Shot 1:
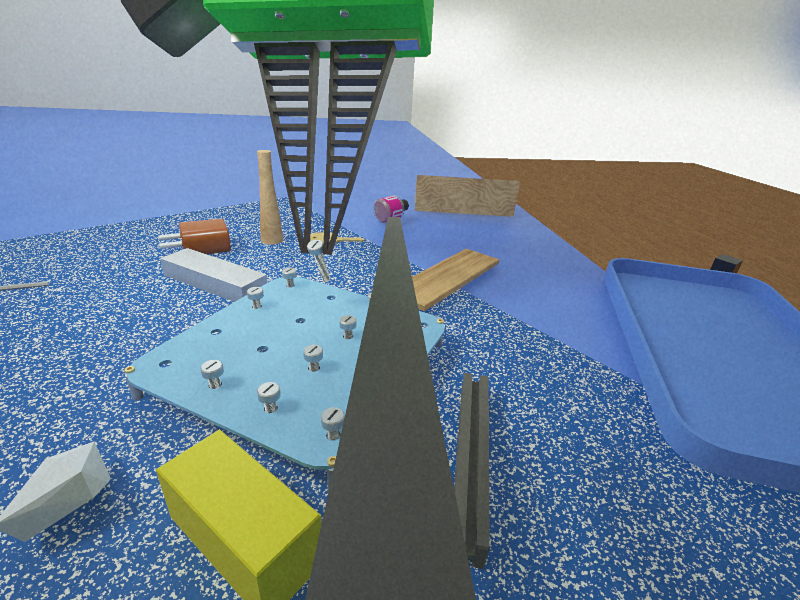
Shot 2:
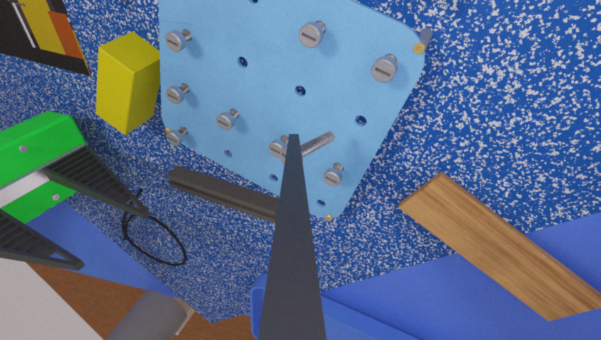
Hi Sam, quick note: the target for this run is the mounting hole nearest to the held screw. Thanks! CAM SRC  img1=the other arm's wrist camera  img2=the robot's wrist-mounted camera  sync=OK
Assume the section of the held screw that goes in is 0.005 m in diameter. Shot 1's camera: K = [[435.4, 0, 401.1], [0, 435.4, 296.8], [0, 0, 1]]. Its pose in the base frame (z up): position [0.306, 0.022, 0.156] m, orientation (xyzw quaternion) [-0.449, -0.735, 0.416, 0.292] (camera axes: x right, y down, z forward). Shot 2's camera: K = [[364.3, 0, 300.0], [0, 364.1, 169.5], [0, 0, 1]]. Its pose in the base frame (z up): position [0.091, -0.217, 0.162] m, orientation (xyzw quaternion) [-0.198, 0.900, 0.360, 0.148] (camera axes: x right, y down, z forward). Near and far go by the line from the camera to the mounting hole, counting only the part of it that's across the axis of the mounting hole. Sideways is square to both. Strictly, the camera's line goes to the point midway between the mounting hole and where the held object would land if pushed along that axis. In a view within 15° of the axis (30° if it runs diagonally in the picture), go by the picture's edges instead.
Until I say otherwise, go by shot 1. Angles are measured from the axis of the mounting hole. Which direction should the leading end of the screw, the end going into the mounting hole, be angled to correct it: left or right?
left

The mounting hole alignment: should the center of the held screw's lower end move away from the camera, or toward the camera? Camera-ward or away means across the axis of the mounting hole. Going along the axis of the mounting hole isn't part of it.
Away

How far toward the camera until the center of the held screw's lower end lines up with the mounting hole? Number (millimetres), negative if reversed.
-8.2

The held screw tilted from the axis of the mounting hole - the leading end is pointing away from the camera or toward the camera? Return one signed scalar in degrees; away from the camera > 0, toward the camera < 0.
16

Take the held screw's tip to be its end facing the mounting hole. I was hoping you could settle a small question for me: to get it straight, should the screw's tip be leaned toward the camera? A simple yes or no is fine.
Yes
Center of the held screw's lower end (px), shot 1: (326, 279)
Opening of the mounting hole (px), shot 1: (331, 297)
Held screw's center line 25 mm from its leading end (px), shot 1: (316, 248)
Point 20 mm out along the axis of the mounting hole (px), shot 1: (330, 269)
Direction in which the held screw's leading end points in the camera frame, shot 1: [0.12, 0.68, 0.72]
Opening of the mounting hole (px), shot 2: (360, 121)
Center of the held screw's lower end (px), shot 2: (330, 136)
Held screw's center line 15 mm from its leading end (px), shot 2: (308, 147)
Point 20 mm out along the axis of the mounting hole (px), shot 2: (347, 143)
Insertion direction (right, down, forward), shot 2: [0.41, -0.59, 0.70]
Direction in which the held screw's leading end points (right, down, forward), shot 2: [0.68, -0.38, 0.63]
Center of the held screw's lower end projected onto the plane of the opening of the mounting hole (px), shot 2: (343, 117)
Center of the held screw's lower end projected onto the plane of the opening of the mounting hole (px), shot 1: (327, 304)

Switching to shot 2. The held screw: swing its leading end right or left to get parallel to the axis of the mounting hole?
Left

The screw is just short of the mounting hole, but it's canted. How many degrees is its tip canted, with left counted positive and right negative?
-20°
